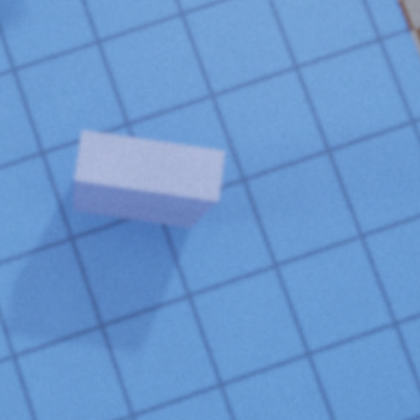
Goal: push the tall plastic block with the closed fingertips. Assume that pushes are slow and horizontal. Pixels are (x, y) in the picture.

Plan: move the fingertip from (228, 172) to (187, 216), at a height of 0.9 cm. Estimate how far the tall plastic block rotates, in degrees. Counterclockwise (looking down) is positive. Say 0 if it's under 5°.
-9
